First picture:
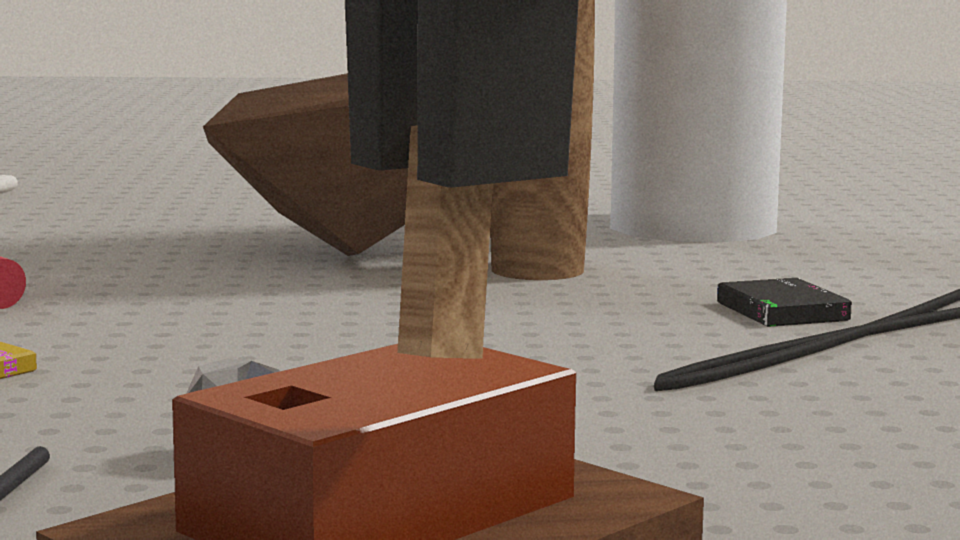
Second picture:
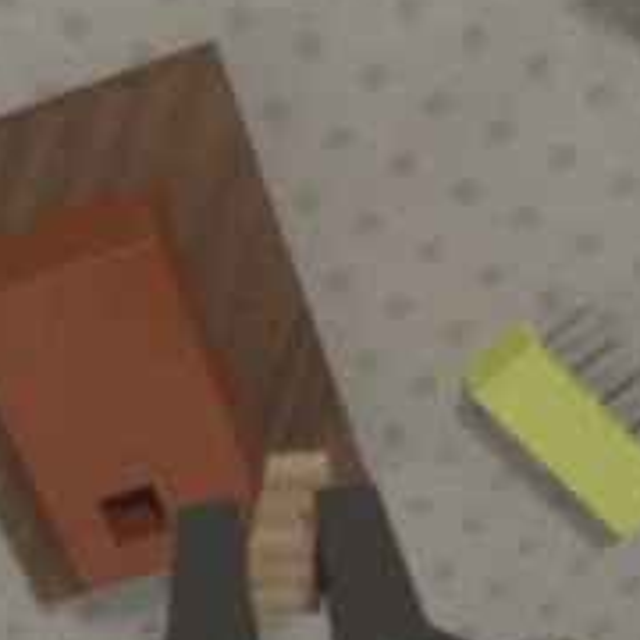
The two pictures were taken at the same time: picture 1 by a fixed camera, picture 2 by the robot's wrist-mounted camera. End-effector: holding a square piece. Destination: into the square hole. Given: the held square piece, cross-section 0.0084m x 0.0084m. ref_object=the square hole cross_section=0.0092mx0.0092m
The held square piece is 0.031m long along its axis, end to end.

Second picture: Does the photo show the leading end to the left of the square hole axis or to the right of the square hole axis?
Right

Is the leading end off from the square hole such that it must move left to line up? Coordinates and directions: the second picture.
Yes

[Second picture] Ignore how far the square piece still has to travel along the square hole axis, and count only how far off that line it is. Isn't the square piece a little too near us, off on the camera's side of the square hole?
Yes

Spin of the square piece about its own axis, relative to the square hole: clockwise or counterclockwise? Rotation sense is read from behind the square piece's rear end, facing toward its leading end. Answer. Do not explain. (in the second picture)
Clockwise

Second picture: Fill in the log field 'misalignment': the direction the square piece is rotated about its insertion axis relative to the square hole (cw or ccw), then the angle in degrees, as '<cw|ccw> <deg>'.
cw 11

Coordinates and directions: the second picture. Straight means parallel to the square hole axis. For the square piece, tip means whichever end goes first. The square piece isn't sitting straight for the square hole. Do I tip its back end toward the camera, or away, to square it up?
Away

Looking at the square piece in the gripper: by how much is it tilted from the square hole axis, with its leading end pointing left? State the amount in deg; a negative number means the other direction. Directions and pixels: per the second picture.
-9
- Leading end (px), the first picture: [439, 355]
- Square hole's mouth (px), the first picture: [287, 397]
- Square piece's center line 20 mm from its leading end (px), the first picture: [448, 209]
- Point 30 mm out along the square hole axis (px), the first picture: [284, 195]
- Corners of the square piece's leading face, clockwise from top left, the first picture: [397, 352], [447, 354], [482, 358], [430, 357]
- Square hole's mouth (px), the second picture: [134, 515]
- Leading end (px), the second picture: [301, 480]
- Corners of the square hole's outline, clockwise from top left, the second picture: [96, 501], [152, 483], [172, 530], [117, 546]
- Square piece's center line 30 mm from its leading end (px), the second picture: [284, 581]
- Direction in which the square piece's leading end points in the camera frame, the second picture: [0.16, -0.38, 0.91]
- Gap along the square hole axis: 10.7 mm
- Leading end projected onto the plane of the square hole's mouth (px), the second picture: [295, 440]
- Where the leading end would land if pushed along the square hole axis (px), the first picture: [439, 430]

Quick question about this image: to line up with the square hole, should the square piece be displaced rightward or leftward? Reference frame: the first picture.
It should be displaced leftward.

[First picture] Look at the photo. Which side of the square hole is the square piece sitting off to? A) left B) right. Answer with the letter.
B

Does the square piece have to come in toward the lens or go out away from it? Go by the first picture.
out

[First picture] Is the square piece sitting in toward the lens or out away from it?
in
